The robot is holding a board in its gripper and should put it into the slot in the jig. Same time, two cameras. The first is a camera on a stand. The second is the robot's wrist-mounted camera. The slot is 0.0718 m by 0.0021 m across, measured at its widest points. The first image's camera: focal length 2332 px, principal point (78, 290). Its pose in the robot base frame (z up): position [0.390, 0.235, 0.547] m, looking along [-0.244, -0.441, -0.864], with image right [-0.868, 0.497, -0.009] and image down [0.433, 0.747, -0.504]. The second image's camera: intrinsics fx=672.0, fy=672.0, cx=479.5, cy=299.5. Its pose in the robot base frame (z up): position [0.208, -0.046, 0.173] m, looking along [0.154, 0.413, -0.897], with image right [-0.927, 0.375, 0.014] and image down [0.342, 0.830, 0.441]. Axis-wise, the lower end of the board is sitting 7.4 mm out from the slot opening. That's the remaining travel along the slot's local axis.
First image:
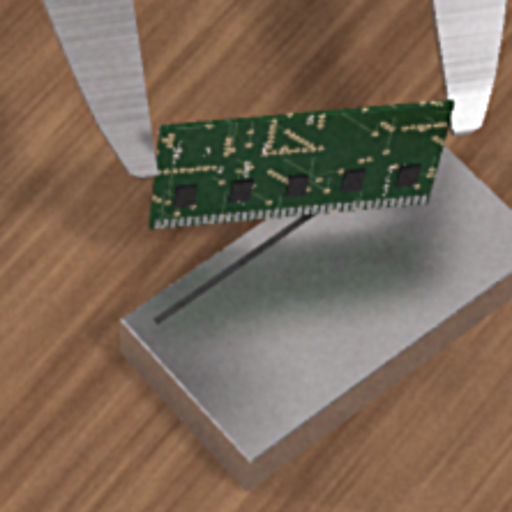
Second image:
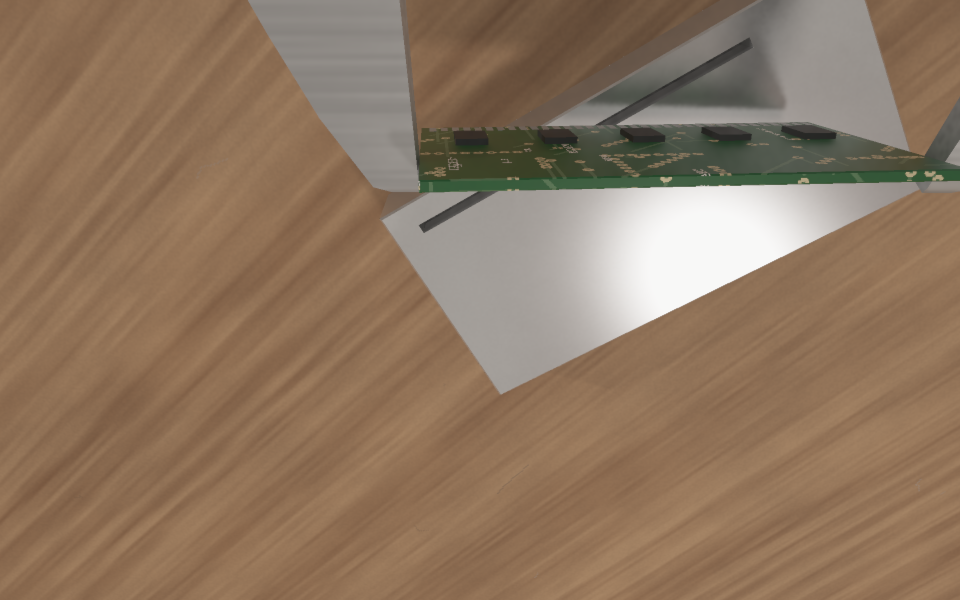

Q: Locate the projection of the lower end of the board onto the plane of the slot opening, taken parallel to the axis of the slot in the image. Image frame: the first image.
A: (286, 229)
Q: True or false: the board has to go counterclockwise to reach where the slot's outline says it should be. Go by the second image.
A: True.
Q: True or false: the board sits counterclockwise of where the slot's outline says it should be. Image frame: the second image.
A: False.
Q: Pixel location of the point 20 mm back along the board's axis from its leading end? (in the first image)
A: (298, 166)
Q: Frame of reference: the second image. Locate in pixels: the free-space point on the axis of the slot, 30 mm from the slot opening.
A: (604, 185)
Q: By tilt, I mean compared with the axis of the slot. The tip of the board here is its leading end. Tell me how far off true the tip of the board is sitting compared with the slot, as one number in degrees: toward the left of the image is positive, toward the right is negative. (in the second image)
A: 3°
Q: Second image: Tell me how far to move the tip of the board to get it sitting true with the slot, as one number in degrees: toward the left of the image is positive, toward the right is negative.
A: -3°
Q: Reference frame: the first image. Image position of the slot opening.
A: (265, 245)
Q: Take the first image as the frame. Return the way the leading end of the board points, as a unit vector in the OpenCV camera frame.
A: [-0.04, 0.55, 0.83]
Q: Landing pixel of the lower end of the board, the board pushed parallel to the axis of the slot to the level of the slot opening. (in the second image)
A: (609, 121)
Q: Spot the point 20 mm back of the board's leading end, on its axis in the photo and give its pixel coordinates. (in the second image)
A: (650, 149)
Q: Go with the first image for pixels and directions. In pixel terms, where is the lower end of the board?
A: (288, 214)
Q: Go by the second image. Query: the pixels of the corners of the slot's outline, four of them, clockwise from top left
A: (422, 222), (744, 40), (748, 50), (428, 230)
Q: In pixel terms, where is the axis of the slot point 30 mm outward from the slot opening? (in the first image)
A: (272, 181)
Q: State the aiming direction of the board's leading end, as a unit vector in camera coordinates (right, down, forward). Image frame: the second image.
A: [-0.07, -0.39, 0.92]
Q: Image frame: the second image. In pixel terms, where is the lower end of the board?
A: (617, 129)
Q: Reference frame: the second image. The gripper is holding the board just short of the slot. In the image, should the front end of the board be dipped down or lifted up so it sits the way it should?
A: up
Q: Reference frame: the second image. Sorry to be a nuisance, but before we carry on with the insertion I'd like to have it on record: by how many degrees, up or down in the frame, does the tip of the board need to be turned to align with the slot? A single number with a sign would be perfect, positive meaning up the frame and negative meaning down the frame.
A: +3°
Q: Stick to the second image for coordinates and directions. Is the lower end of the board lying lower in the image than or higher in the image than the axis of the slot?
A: Higher
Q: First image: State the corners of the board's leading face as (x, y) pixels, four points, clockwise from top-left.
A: (153, 224), (420, 199), (421, 204), (154, 229)
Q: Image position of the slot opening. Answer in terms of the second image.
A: (576, 141)
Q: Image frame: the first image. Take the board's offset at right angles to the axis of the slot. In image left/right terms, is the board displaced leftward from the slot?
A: No
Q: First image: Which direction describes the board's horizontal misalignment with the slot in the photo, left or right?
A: Right
